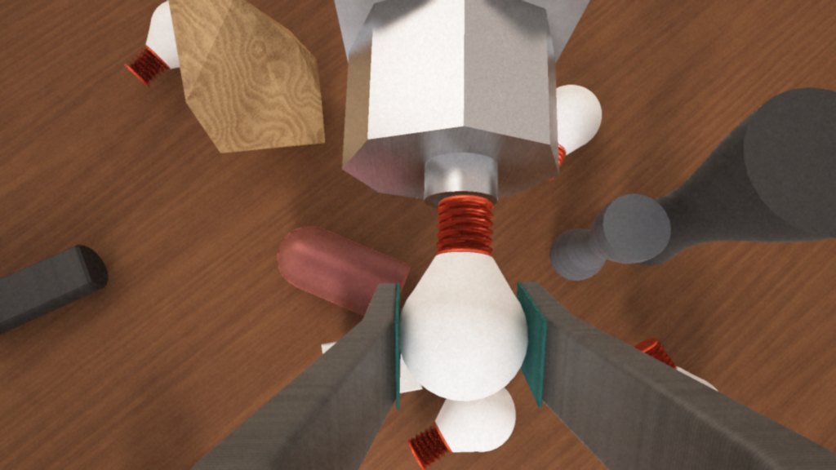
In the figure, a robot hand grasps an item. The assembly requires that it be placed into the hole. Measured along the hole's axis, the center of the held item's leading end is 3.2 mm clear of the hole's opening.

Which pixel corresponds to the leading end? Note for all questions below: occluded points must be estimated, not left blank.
(465, 204)
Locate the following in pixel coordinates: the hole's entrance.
(460, 201)
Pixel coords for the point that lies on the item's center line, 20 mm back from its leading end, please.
(463, 283)
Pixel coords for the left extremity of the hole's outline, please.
(433, 201)
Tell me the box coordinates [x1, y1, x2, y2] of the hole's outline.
[433, 193, 488, 208]
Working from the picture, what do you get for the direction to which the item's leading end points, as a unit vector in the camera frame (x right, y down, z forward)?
[0.05, -0.96, 0.26]
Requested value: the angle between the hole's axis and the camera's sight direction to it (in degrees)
74
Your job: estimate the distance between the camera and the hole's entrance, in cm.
12.9 cm
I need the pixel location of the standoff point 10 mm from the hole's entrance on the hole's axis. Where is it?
(460, 238)
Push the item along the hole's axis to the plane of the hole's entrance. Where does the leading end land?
(465, 191)
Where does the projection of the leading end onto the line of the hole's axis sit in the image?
(460, 213)
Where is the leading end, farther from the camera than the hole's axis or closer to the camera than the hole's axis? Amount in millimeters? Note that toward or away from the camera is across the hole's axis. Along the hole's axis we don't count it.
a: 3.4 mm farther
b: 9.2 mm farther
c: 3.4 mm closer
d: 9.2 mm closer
d
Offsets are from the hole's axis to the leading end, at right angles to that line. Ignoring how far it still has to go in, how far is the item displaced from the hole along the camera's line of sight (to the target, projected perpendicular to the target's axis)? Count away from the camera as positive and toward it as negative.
-9.2 mm
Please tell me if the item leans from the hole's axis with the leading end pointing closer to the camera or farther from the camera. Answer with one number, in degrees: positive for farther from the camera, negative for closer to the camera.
+4
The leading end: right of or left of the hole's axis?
Right
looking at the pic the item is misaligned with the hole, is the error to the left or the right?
to the right
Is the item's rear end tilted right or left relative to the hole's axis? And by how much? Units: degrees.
1° left
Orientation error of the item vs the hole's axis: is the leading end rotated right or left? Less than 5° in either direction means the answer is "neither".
neither
